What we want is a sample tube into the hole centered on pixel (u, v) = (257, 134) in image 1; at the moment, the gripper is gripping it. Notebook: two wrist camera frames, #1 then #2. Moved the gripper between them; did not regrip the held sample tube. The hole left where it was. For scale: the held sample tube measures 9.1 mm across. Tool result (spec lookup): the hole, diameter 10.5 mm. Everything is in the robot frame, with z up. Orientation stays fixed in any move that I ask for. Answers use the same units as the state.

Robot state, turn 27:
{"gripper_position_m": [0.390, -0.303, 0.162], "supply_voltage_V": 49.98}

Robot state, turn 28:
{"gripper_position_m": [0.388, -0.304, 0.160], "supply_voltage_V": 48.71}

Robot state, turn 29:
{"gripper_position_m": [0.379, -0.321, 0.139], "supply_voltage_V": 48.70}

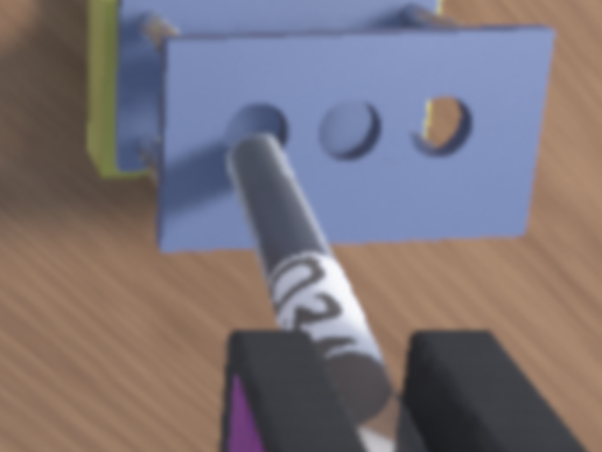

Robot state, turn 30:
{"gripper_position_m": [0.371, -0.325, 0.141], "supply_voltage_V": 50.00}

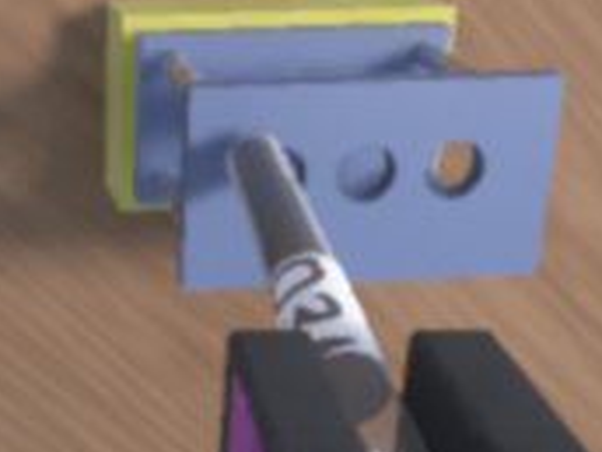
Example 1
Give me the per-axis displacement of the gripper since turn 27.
[-0.019, -0.022, -0.021]
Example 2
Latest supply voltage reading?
50.00 V
